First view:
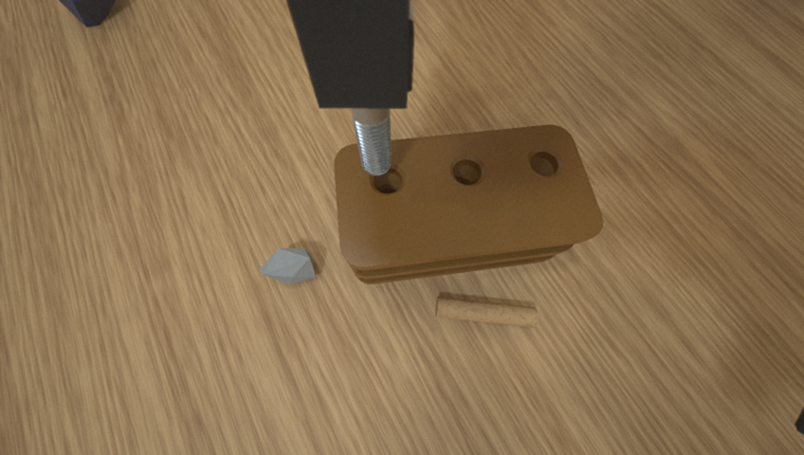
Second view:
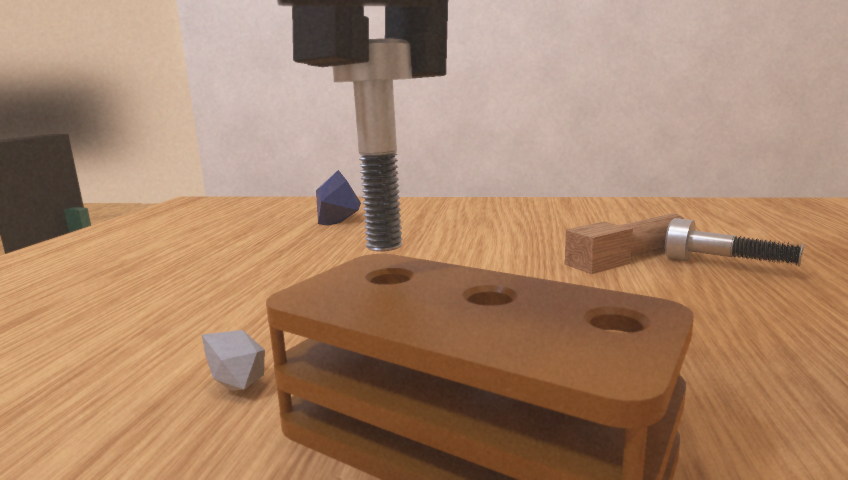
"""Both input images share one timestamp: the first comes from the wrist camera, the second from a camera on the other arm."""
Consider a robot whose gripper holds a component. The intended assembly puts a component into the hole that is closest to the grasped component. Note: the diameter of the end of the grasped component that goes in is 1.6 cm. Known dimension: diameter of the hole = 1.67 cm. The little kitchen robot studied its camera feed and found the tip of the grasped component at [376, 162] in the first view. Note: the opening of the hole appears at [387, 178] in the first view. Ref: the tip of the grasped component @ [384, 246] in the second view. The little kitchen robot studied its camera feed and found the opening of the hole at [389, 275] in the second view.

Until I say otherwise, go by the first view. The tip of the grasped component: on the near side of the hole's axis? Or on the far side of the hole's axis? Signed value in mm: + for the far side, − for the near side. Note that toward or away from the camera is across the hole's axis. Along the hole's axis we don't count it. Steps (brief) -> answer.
The first view: leading end at [376, 162], hole at [387, 178]
The second view: leading end at [384, 246], hole at [389, 275]
Let g be the gap along the axis, d the offset away from the first view's camera, and s the offset to the right in the first view
s ≈ -5.2 mm
In the first view it looks 8.4 mm out along the axis: 0.48 g + 0.88 d + 0.03 s = 8.4
In the second view it looks 12.6 mm out along the axis: 0.94 g + 0.26 d - 0.22 s = 12.6
Solving: g = 11.2 mm, d = 3.6 mm
Final answer: 3.6

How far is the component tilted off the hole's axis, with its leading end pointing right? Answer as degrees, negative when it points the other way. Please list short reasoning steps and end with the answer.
Leading end at [376, 162]
30 mm back along its center line: [372, 126]
If it were straight, that would be at [373, 125]
The difference has a component of 0.8 px left
At about 2.31 px/mm, that's 0.8 / 2.31 = 0.3 mm
Its rear end leans asin(0.3 / 30) = 1° that way, so its leading end points right
Final answer: 1
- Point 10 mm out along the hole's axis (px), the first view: [387, 169]
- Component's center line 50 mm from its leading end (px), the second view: [376, 126]
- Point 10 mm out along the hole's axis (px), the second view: [388, 253]
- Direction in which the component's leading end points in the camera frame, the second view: [0.05, 0.96, 0.27]
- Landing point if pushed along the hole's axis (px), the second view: [385, 271]
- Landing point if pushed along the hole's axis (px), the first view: [377, 173]

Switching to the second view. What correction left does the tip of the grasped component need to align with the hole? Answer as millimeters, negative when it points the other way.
-1.6

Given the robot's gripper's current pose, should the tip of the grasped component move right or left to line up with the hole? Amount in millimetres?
Right, 1.6 mm
